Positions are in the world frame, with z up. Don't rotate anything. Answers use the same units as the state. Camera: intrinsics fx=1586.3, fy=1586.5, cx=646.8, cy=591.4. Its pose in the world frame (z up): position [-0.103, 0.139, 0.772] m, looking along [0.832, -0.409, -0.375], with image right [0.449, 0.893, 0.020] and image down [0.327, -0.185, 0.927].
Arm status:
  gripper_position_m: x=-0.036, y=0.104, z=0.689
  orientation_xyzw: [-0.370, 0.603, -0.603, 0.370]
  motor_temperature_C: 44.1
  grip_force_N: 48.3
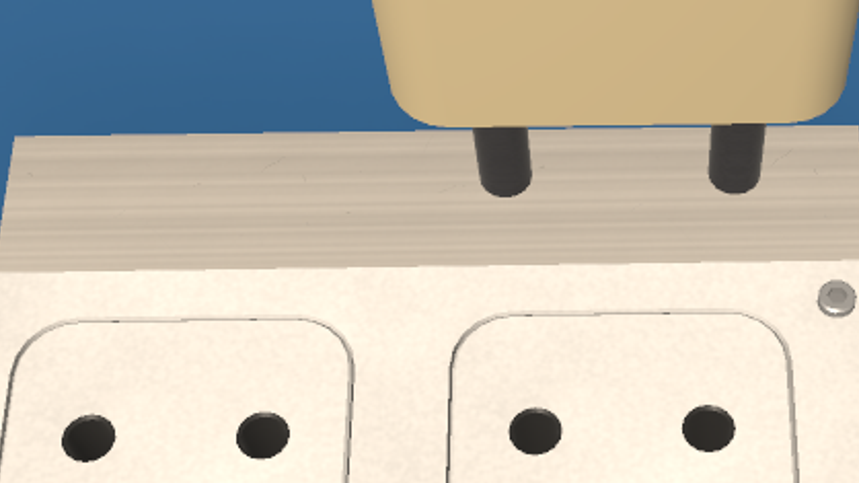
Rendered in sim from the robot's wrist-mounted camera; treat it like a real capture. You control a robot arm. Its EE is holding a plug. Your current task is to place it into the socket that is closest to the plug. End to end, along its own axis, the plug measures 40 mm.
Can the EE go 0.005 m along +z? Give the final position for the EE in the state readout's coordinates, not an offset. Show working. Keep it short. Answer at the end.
Now at x=-0.036, y=0.104, z=0.689
Move by x=0.000, y=0.000, z=0.005
x: -0.036 + 0.000 = -0.036
y: 0.104 + 0.000 = 0.104
z: 0.689 + 0.005 = 0.694
Final answer: x=-0.036, y=0.104, z=0.694

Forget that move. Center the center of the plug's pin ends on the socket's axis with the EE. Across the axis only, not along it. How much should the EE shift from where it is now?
x=0.000, y=0.000, z=0.000
